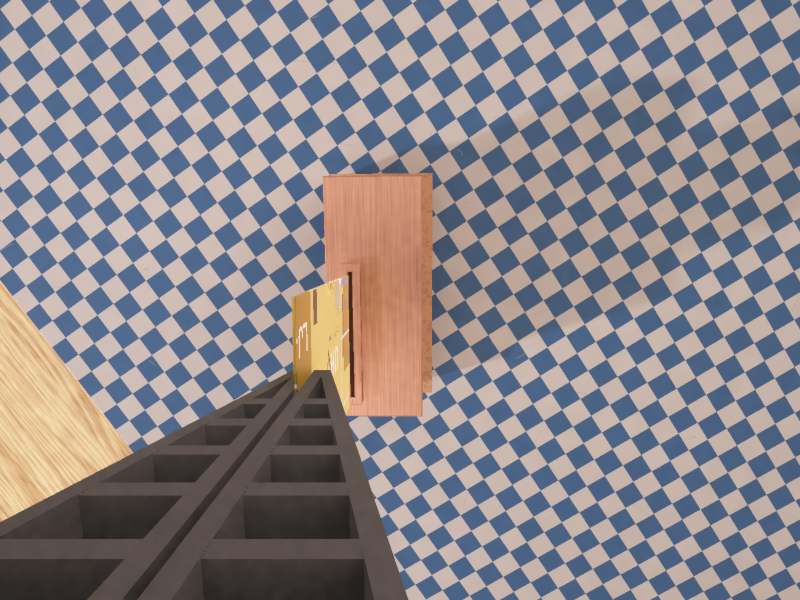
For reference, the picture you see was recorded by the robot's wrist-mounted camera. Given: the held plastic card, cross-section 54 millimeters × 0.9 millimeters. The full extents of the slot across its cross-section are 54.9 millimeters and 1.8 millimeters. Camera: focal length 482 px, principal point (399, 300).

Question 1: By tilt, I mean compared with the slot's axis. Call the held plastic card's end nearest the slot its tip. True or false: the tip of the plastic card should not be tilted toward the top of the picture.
False
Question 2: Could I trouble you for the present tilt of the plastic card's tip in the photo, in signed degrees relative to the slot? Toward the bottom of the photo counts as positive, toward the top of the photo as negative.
+2°
